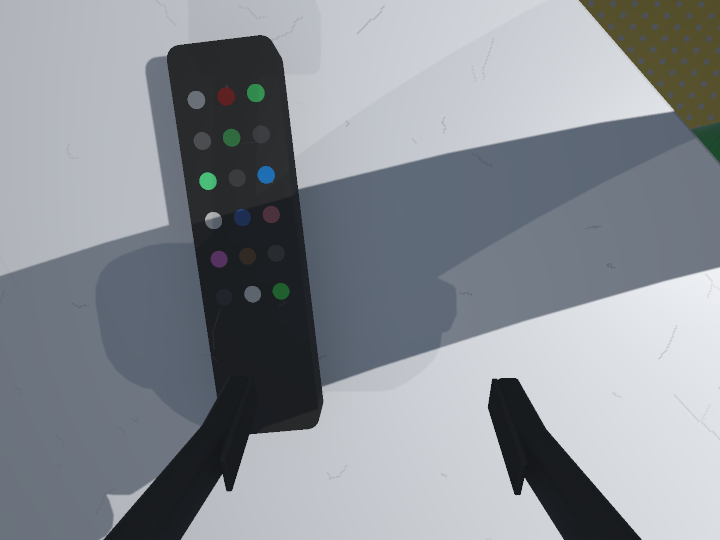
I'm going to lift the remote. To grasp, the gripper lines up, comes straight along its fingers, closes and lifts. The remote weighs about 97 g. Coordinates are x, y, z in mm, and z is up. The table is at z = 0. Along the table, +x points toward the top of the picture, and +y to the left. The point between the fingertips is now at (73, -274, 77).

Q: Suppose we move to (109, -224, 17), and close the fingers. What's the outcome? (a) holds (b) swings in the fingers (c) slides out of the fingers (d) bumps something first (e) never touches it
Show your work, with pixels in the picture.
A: Open fingertips: (172, 250) and (335, 250)
Their height above the table: 17 mm
Way in: clear.
The fingers overlap it by 2 mm from their tips.
Width at the pads: 43 mm
Once gripped, the pads press on it about 10° from head-on.
Weight: about 97 g
Center of mass: (251, 245)
The pads can hold that.
Answer: a

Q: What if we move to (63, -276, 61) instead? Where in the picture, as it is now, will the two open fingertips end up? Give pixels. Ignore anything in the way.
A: (276, 399) and (483, 401)

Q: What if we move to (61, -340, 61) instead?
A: (471, 408) and (683, 410)
